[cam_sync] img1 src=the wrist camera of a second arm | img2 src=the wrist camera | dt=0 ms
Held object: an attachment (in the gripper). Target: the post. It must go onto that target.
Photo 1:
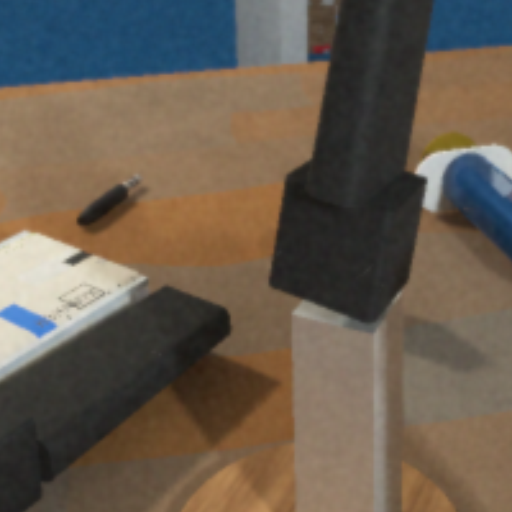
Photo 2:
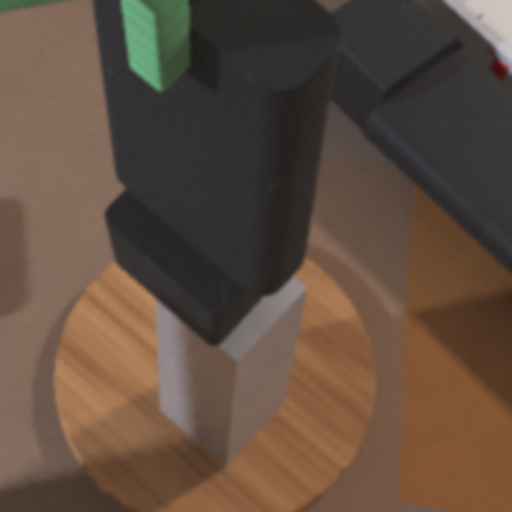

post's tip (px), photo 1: (348,302)
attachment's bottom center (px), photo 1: (340,283)
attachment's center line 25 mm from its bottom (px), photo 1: (361,163)
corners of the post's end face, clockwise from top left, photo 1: (326,273), (403,290), (373,334), (291,314)
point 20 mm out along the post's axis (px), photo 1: (348,210)
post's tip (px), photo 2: (232,290)
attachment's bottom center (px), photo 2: (209,254)
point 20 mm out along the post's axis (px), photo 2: (236,233)
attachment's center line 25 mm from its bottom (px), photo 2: (209,202)
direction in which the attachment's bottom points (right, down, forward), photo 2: [0.00, 0.33, 0.94]
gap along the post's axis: 6.8 mm
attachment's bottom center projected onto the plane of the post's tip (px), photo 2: (208,273)
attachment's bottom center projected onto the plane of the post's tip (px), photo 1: (340,314)
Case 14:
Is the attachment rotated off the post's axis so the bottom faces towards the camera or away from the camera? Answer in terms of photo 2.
away
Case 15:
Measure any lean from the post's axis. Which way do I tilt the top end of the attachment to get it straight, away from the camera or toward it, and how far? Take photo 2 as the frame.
Away from the camera, 10 degrees
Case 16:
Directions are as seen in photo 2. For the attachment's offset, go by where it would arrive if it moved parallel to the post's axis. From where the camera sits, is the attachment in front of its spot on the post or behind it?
behind
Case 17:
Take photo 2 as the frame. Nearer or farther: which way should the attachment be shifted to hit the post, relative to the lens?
Nearer
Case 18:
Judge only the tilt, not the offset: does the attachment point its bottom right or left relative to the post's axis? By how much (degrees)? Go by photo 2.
1° right
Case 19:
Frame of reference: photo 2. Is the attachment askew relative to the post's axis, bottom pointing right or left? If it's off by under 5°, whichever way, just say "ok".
ok
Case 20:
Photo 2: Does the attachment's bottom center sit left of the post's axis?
yes
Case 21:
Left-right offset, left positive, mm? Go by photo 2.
4.0 mm
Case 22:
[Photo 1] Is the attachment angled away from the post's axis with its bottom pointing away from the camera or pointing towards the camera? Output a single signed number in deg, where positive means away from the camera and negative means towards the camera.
-2
